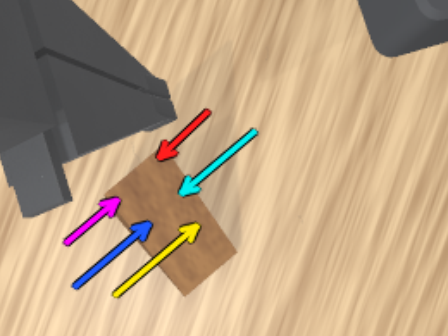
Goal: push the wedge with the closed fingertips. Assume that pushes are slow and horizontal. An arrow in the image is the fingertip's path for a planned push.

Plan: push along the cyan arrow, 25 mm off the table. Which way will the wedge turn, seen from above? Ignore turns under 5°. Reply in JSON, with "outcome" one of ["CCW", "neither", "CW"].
{"outcome": "neither"}
